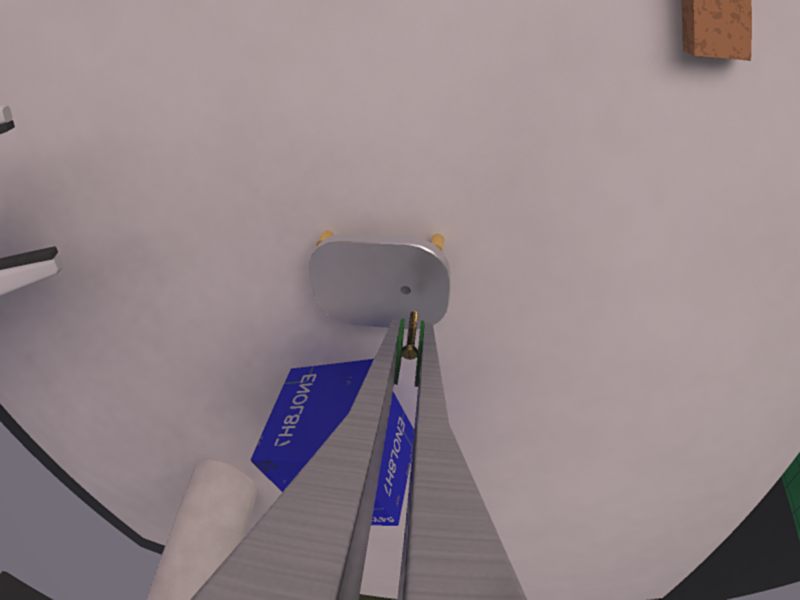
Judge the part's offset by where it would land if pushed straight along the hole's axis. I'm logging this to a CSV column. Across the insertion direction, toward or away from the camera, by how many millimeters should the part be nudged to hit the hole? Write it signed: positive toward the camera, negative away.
4.2
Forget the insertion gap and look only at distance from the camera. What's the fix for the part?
Move it toward the camera.
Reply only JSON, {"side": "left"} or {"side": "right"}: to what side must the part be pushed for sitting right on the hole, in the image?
{"side": "left"}
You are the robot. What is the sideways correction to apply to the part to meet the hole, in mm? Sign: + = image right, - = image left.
-5.2 mm
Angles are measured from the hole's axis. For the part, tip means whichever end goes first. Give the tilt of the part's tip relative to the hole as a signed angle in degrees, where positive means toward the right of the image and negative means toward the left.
-4°
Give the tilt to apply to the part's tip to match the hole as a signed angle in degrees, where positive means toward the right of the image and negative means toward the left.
+4°
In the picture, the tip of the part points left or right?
left
